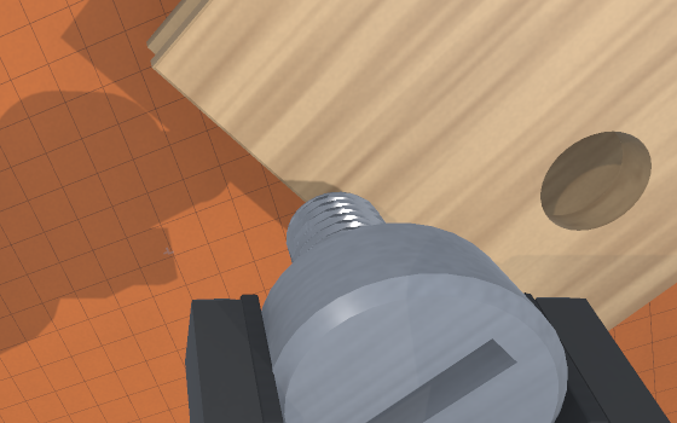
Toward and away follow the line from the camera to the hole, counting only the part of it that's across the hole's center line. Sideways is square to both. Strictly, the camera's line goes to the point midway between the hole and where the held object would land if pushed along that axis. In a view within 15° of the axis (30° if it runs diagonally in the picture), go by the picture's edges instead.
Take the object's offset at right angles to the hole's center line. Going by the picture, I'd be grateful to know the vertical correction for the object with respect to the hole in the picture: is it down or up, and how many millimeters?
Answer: Up, 31.7 mm
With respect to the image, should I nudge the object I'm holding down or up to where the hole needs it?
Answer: up
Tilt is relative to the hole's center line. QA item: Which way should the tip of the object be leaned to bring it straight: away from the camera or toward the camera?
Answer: The tip should be leaned 4° toward the camera.
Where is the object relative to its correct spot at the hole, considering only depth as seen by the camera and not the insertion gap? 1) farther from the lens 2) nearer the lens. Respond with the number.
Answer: 2
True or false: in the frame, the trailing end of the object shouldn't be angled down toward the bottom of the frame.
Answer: True
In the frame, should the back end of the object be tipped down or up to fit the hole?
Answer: up
